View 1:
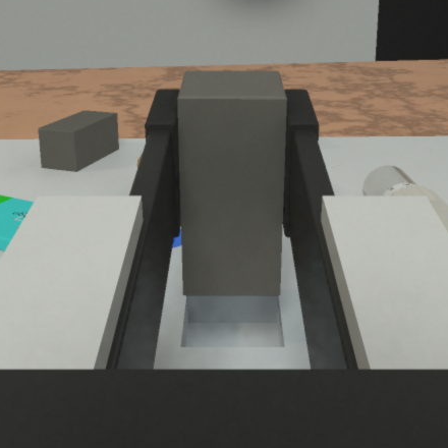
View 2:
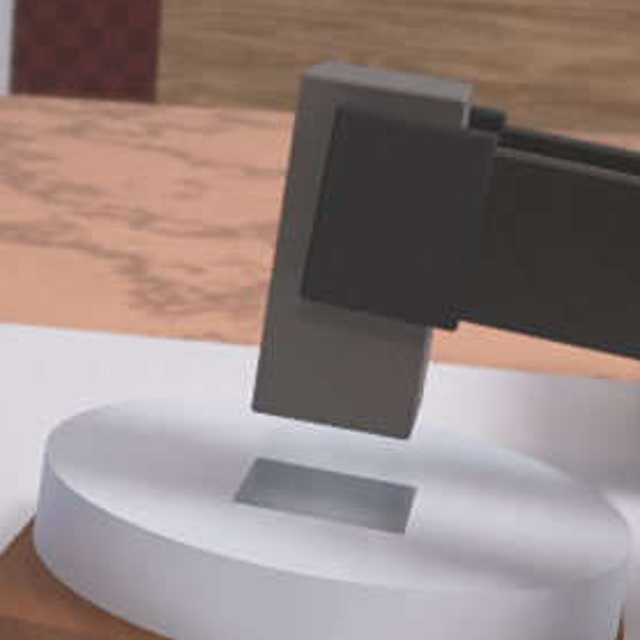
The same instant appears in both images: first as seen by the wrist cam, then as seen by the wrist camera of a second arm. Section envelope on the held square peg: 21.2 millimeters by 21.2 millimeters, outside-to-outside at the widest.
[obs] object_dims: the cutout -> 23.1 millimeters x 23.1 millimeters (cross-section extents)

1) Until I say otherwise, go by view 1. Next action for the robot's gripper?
It's lined up and straight, so push it straight in.
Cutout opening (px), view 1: (232, 316)
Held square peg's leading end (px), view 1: (231, 271)
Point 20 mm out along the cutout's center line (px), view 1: (232, 242)
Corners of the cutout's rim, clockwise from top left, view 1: (187, 289), (277, 289), (284, 347), (180, 347)
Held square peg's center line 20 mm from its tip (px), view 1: (231, 193)
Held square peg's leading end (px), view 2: (338, 408)
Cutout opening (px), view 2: (327, 494)
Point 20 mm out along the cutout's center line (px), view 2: (349, 352)
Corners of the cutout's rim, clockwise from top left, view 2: (256, 457), (417, 487), (403, 534), (230, 501)
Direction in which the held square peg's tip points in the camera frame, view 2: [-0.15, 0.98, 0.16]
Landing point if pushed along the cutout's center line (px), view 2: (324, 494)
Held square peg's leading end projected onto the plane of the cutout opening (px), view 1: (231, 315)
